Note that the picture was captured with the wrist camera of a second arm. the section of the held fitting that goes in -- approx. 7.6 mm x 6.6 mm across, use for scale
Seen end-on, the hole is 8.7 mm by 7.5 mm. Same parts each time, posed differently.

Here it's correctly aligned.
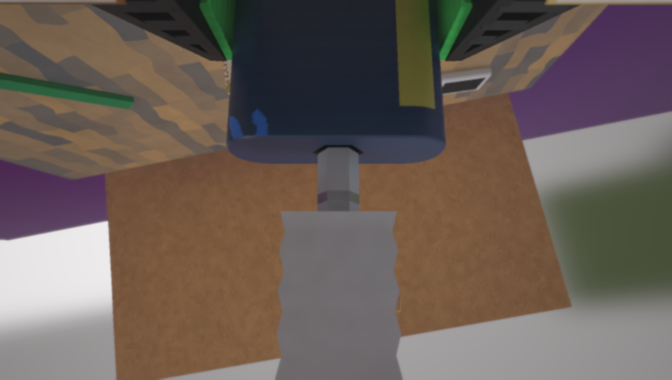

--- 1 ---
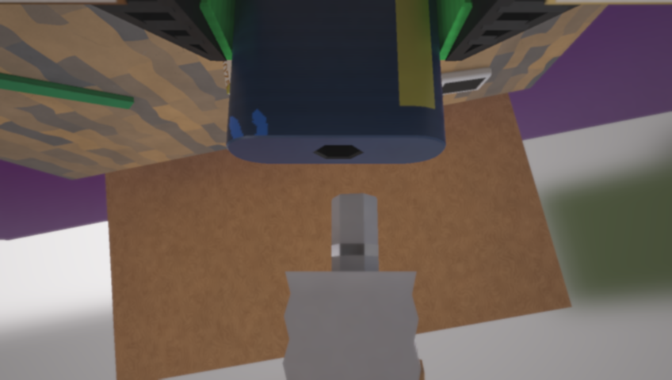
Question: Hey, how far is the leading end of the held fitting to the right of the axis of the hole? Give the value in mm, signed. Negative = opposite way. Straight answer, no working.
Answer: +3
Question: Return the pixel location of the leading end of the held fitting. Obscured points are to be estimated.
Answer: (354, 197)
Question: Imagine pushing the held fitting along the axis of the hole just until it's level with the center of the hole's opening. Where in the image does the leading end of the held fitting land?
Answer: (353, 142)

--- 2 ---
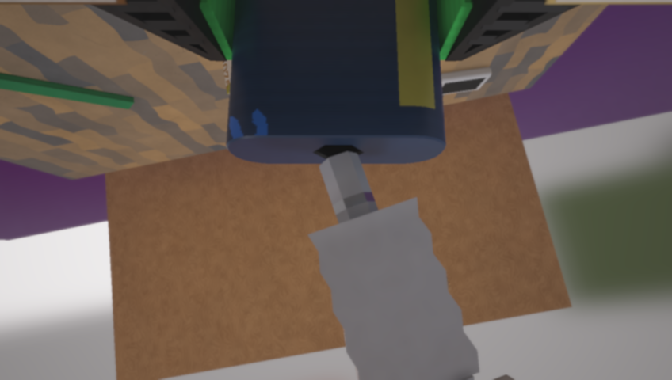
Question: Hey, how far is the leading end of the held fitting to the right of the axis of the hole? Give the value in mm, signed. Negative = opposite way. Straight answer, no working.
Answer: 0
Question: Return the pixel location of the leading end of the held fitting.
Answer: (338, 159)
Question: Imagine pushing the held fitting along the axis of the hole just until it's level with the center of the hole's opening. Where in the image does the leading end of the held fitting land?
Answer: (338, 152)

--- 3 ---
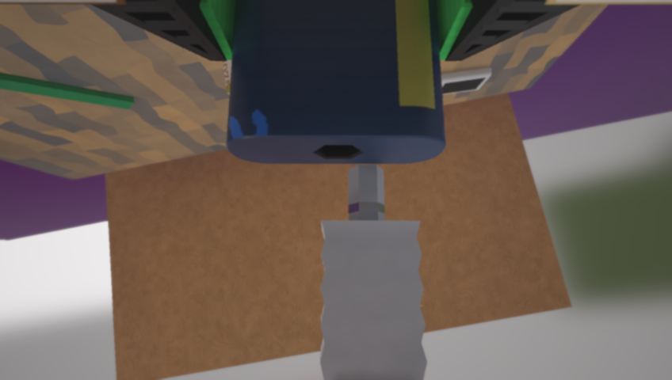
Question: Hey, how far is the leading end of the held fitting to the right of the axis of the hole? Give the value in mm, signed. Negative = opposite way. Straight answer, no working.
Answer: +5
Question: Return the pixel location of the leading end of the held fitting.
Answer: (365, 168)
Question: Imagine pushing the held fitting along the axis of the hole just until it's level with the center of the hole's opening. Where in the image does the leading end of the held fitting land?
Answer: (365, 168)
